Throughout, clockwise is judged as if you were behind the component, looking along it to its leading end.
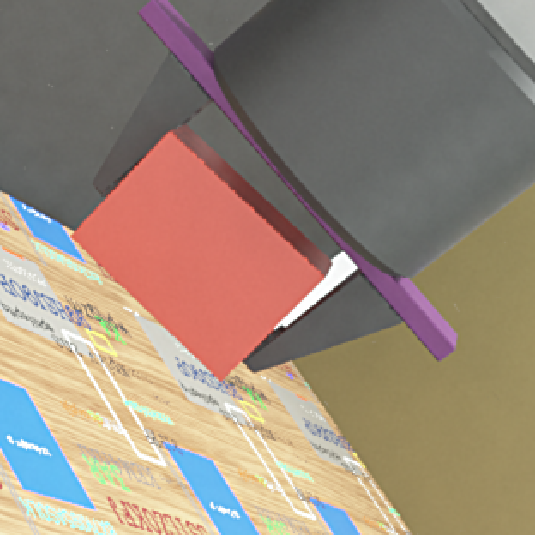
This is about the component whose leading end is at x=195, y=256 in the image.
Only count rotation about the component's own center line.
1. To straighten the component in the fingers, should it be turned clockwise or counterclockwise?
counterclockwise
